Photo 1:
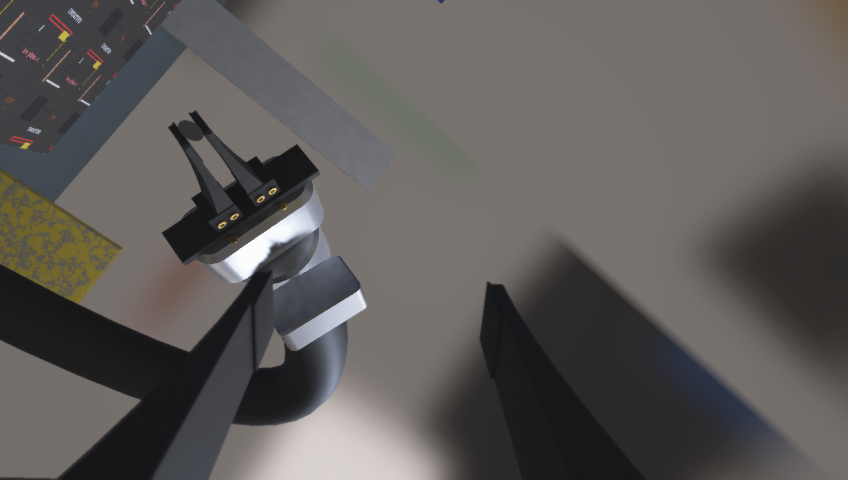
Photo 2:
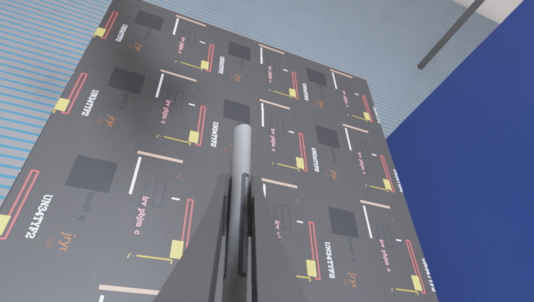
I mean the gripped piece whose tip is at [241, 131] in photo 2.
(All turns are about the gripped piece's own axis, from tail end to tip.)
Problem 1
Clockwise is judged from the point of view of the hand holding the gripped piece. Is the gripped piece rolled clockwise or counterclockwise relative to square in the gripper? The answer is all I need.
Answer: clockwise
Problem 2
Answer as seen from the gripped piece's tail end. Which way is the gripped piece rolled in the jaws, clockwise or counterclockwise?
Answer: clockwise
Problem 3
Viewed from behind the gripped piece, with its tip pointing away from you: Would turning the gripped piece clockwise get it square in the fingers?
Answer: no
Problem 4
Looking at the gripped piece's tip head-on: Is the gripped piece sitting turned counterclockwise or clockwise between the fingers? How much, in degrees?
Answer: counterclockwise, 20.7°
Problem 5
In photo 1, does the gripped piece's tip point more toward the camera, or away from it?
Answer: toward
